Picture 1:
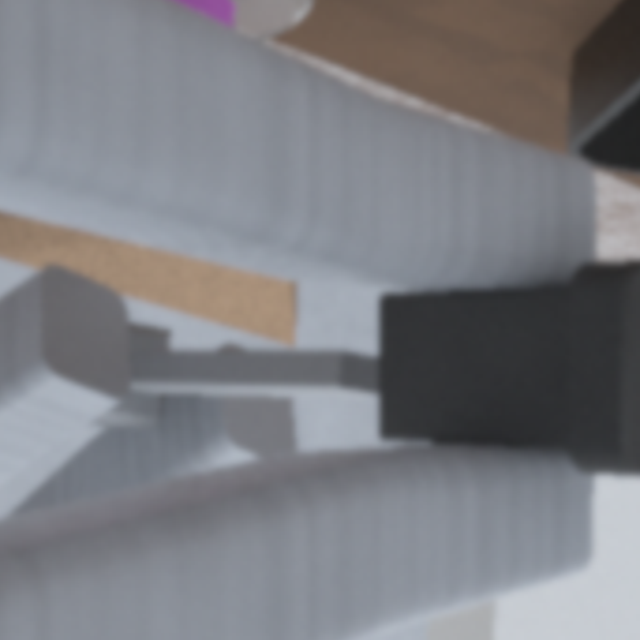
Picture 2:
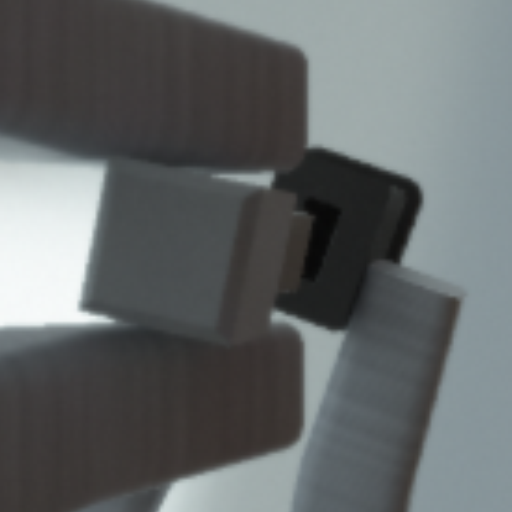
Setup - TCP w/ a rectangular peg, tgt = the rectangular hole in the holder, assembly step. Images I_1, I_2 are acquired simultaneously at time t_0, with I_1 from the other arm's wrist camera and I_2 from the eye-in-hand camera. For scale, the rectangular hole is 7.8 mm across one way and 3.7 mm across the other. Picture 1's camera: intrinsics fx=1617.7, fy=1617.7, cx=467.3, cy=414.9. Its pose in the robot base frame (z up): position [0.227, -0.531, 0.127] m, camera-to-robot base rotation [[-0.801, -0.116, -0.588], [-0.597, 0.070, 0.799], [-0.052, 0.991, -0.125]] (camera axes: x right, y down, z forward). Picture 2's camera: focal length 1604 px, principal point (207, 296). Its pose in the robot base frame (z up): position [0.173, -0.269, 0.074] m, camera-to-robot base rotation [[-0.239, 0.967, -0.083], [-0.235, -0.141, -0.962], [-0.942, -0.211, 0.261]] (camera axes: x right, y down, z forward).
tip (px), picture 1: (373, 374)
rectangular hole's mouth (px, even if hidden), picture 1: (450, 367)
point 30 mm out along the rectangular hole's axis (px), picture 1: (227, 365)
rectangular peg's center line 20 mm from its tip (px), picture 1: (229, 373)
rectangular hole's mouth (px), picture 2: (311, 239)
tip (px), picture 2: (289, 249)
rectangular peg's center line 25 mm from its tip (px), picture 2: (244, 249)
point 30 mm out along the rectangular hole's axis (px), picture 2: (263, 237)
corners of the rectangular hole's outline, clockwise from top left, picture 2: (308, 197), (342, 209), (315, 282), (281, 270)
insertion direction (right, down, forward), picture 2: [0.20, -0.03, 0.98]
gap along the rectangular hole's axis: 7.9 mm
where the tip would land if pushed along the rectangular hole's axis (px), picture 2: (301, 249)
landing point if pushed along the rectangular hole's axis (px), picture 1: (438, 375)

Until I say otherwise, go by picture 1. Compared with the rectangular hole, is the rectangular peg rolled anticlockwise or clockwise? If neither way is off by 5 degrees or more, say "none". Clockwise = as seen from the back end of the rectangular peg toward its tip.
anticlockwise

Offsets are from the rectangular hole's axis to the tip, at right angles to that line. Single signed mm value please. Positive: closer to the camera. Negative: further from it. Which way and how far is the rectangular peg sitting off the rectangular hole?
1.3

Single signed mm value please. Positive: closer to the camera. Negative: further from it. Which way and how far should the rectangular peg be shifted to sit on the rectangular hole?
-1.3

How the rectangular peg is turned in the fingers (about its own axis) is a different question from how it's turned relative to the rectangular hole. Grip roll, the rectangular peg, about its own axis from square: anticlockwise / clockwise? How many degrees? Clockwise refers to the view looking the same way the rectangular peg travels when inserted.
11 degrees clockwise
